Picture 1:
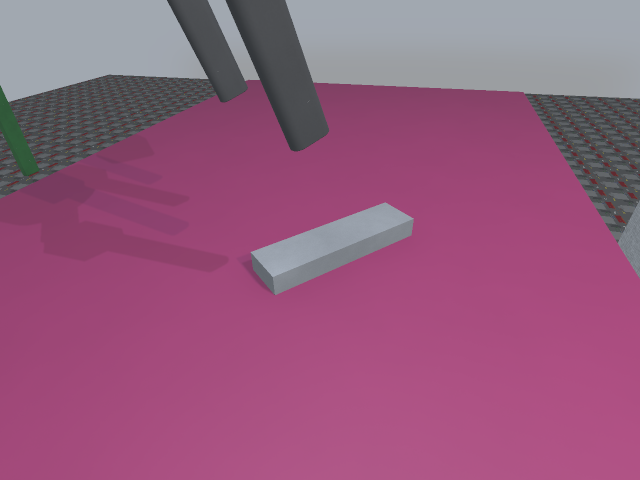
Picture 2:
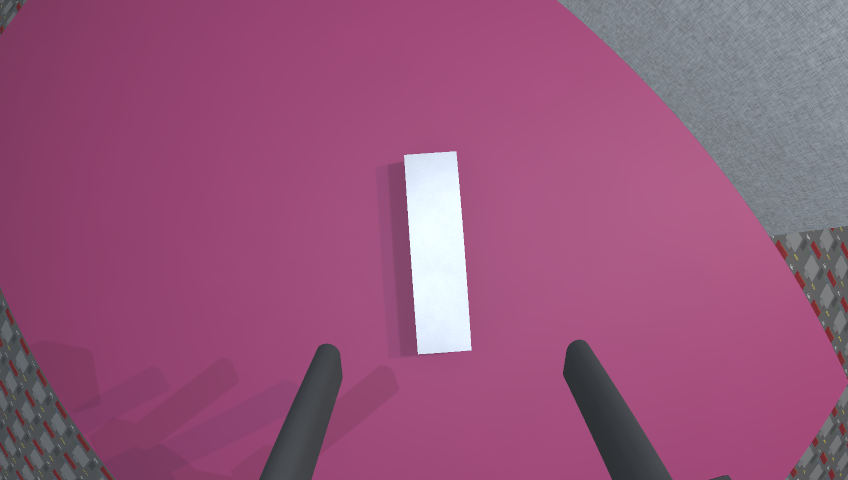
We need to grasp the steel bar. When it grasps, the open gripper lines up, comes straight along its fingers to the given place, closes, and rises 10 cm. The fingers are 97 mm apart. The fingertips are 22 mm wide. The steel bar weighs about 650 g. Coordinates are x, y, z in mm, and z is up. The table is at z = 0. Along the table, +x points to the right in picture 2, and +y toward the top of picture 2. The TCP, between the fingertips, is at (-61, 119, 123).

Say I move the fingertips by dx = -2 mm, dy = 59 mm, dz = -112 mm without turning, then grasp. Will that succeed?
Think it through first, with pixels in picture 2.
Open fingertips: (372, 244) and (513, 243)
Their height above the table: 11 mm
Way in: clear.
The fingers overlap it by 10 mm from their tips.
Width at the pads: 36 mm
Once gripped, the pads press on it head-on.
Weight: about 650 g
Center of mass: (437, 252)
The pads can hold that.
Answer: Yes

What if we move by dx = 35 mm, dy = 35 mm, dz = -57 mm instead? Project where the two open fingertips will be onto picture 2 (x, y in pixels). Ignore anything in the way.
(424, 282) and (591, 279)

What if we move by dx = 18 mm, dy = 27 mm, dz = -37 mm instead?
(390, 297) and (576, 294)

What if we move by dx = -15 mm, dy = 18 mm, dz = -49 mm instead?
(333, 313) and (511, 312)

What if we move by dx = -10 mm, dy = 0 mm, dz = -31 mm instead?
(333, 351) and (526, 350)
